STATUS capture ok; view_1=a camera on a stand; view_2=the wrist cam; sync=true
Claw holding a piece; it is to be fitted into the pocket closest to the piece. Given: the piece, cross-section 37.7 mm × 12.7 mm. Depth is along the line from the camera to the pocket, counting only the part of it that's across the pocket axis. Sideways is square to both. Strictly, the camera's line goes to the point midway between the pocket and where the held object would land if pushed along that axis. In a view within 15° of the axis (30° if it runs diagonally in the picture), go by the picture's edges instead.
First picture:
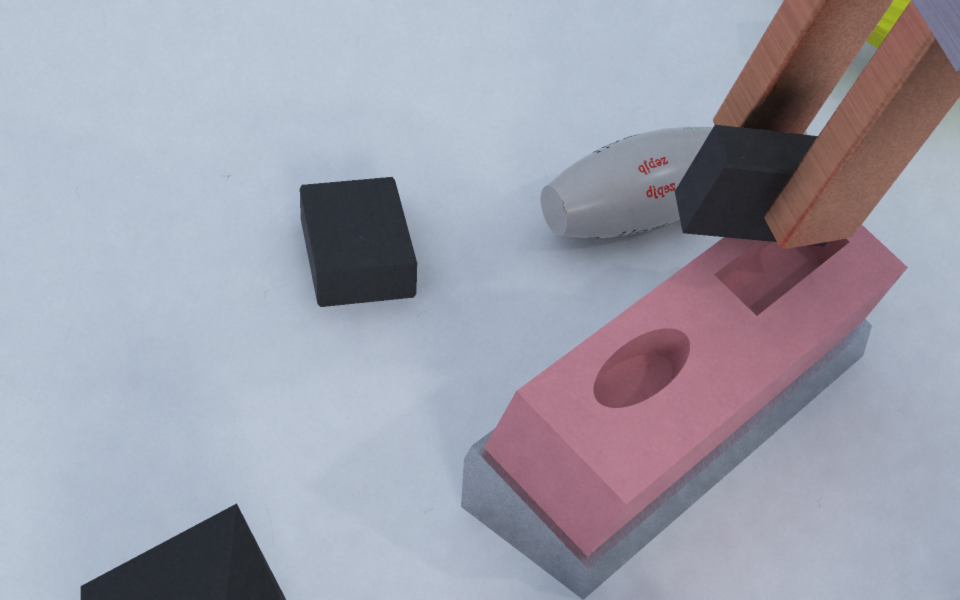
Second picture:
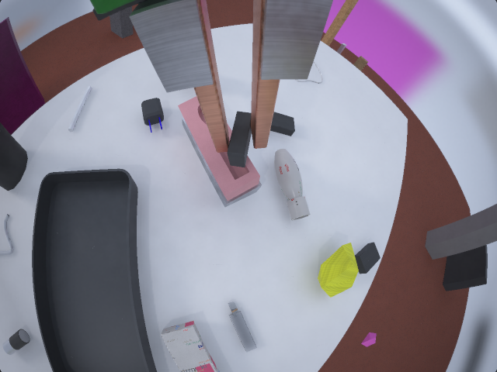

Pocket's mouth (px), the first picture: (783, 257)
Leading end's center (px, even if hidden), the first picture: (748, 220)
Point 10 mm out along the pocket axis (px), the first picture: (800, 234)
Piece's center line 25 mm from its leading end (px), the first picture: (790, 158)
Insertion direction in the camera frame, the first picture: [-0.27, 0.55, 0.79]
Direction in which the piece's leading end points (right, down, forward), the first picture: [-0.27, 0.55, 0.79]
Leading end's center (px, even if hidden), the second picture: (241, 147)
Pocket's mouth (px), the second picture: (231, 157)
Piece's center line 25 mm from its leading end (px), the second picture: (240, 132)
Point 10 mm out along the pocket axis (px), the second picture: (230, 152)
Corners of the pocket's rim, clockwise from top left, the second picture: (214, 144), (228, 137), (249, 172), (235, 180)
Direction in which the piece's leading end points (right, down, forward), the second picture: [0.00, 0.25, 0.97]
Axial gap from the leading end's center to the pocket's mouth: 4.0 mm
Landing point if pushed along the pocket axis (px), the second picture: (241, 149)
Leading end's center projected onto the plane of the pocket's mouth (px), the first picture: (742, 230)
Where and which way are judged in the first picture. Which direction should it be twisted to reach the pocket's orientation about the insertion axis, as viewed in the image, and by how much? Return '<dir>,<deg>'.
counterclockwise,39
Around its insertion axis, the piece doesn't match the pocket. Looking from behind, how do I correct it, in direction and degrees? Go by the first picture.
Counter-clockwise by 39°
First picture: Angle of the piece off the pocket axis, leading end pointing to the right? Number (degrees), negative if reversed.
0
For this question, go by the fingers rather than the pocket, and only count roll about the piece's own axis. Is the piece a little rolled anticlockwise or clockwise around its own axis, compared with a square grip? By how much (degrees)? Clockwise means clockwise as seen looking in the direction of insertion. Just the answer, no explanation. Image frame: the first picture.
Clockwise, 16 deg
